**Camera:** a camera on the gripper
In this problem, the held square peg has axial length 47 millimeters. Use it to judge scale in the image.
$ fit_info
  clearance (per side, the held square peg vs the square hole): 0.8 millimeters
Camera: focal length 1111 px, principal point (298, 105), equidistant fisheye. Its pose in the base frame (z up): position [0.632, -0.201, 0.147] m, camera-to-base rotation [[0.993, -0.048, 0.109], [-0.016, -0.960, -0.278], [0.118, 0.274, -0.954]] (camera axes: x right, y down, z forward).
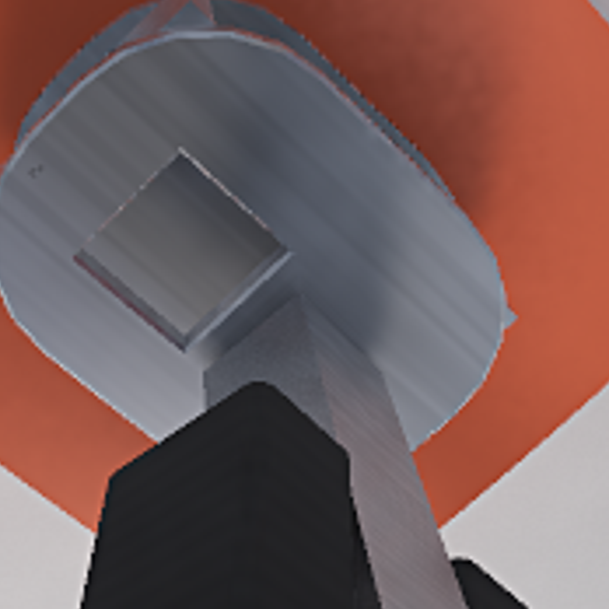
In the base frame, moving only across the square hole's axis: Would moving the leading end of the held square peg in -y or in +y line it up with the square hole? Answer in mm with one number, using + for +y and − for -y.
12
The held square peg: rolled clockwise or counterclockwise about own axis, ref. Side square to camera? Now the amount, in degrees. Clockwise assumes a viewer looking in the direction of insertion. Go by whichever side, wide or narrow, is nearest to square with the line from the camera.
31° counterclockwise
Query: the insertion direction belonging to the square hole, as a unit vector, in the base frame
[0.00, 0.00, -1.00]
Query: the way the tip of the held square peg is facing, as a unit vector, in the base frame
[0.01, 0.01, -1.00]
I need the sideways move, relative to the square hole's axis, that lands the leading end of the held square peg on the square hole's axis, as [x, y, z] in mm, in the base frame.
[-9.1, 11.5, 0.0]
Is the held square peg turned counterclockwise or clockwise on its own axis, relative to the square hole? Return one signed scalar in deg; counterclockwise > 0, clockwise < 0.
-3
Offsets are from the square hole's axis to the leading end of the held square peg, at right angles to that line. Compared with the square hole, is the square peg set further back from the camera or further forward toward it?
Further back
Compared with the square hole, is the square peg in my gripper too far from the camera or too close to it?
It's too far from the camera.
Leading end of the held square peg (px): (293, 372)
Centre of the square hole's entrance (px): (183, 255)
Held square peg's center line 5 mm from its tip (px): (299, 402)
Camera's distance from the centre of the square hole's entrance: 9.5 cm
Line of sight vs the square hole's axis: 24°
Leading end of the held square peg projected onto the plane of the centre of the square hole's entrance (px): (291, 365)
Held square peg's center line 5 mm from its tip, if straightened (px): (300, 401)
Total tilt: 1°
